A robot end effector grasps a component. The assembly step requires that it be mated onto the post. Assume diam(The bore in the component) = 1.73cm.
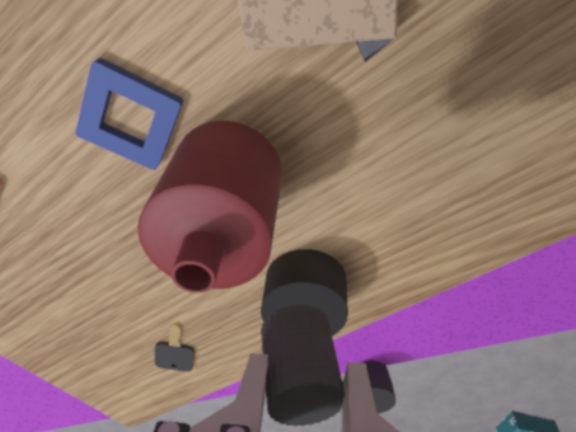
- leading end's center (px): (295, 327)
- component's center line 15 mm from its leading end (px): (301, 367)
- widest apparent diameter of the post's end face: 46 px
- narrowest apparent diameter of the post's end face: 32 px
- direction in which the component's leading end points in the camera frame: [-0.15, -0.64, 0.75]
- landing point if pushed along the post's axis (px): (299, 273)

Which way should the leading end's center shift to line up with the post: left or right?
left

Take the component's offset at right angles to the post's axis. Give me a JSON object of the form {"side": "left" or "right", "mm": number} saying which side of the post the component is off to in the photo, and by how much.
{"side": "right", "mm": 37.8}

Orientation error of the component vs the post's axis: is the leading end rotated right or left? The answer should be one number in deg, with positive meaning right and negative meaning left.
-10.4

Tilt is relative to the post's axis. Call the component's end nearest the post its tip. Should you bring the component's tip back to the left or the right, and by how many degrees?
The right, 10.4°

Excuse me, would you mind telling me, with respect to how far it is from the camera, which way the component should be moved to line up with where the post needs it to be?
Farther from the camera

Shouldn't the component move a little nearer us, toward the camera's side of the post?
No
